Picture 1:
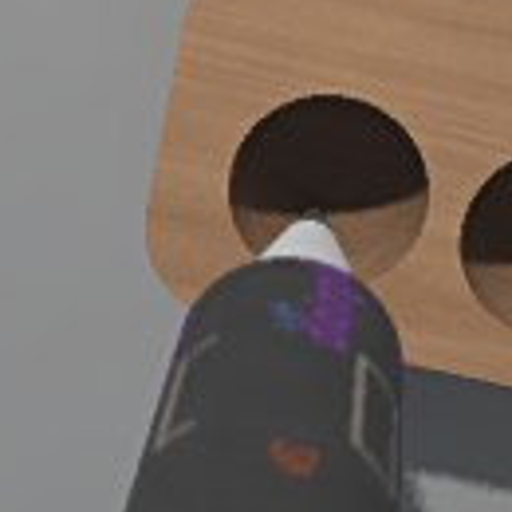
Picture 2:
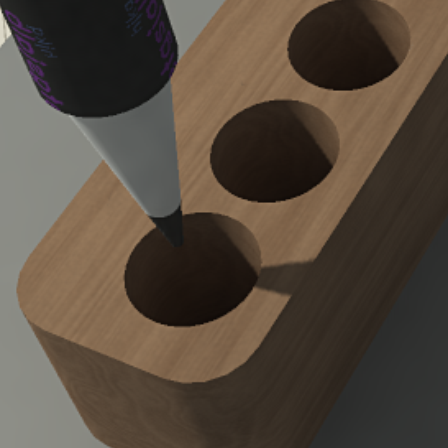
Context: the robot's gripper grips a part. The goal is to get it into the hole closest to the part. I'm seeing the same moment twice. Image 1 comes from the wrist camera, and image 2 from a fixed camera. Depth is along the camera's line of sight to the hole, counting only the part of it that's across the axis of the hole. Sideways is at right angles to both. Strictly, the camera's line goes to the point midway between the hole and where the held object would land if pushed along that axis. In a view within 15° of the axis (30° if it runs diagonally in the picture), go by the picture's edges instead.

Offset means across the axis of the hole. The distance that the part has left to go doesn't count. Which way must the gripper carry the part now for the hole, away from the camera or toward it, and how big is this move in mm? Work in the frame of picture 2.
Away from the camera, 0.9 mm.
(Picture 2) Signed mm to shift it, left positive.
-0.7 mm
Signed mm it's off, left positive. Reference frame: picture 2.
0.7 mm
